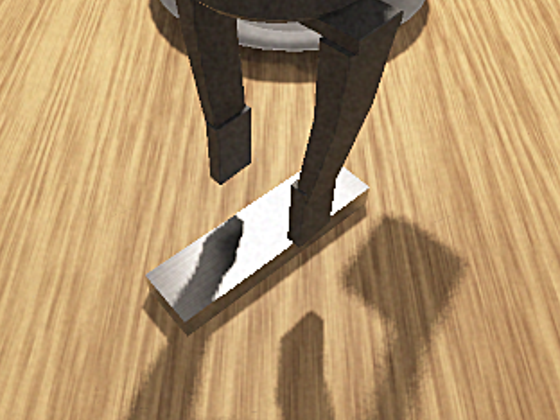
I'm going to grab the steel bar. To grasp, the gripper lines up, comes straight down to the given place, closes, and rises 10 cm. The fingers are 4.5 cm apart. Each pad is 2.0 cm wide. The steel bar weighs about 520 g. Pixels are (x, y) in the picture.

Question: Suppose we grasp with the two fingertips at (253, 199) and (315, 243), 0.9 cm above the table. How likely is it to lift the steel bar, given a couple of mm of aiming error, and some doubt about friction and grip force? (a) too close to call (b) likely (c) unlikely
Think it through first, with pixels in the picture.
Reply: Way in: clear.
The fingers overlap it by 0.6 cm from their tips.
Width at the pads: 3.5 cm
Once gripped, the pads press on it about 5° from head-on.
Weight: about 520 g
Center of mass: (263, 236), 1.5 cm horizontally from the middle of where it's gripped
The pads can hold that.
Answer: b
